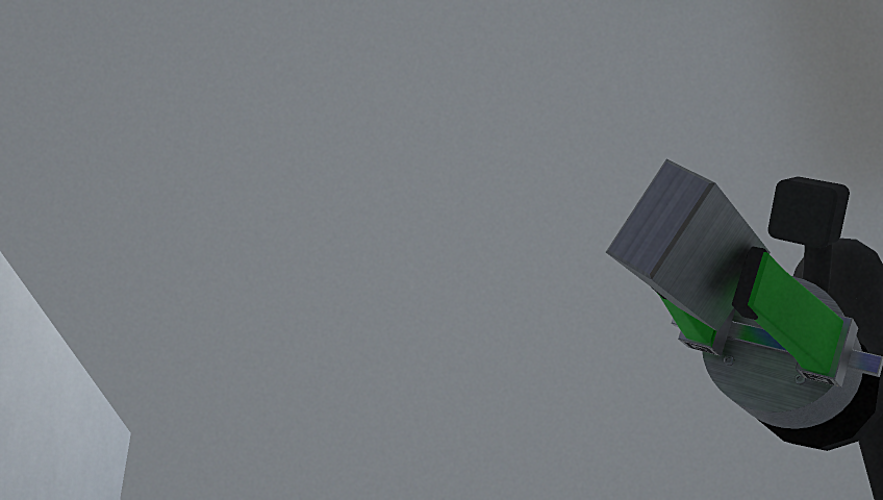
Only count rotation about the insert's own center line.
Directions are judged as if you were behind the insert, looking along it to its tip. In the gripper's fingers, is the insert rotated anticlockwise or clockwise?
Anticlockwise

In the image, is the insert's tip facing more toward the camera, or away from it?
Toward

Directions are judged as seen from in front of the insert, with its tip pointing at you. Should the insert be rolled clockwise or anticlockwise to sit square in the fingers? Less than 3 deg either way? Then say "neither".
Anticlockwise

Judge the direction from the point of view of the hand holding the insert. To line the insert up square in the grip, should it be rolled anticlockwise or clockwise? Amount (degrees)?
17 deg clockwise
